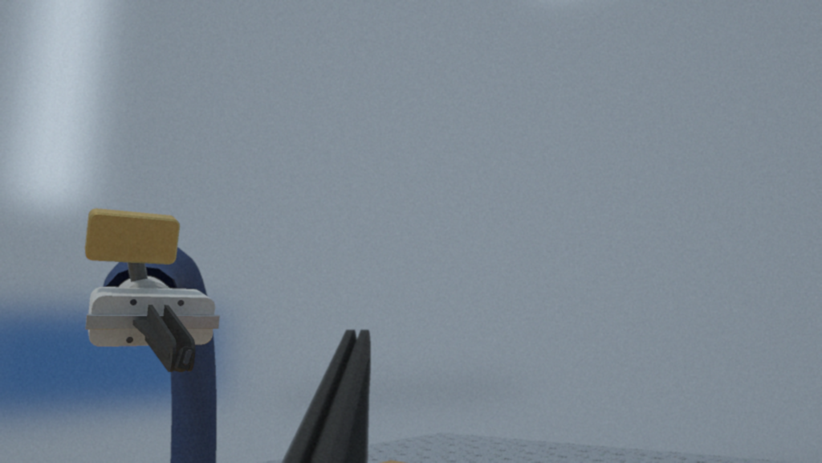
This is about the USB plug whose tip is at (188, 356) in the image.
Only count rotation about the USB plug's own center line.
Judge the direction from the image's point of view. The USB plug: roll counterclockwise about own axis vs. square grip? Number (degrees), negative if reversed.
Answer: -15
